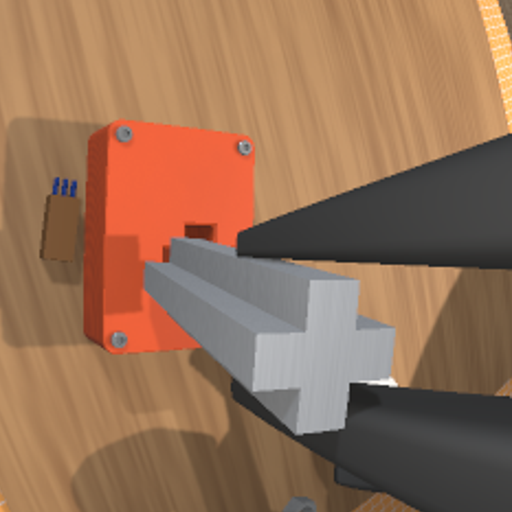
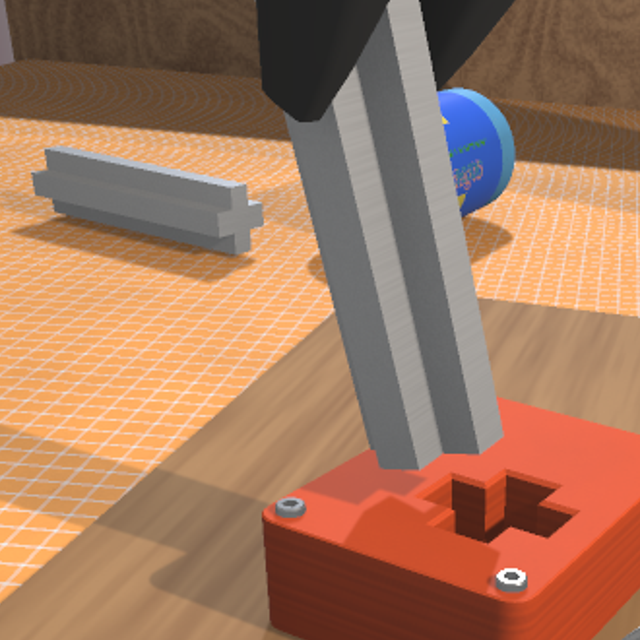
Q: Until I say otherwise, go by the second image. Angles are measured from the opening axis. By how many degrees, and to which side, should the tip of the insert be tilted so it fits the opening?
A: 13° to the left
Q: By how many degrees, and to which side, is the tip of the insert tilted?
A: 13° to the right
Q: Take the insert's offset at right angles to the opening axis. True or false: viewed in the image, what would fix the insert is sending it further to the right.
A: True
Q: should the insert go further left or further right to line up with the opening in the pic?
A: further right
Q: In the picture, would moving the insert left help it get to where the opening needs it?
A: No
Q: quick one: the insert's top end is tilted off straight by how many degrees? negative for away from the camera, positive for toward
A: -4°
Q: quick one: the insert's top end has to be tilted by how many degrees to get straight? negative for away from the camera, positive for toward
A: +4°
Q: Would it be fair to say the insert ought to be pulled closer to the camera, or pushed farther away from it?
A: pulled
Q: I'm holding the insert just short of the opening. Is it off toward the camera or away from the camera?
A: It's off away from the camera.
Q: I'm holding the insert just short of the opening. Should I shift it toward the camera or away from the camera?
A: I should shift it toward the camera.
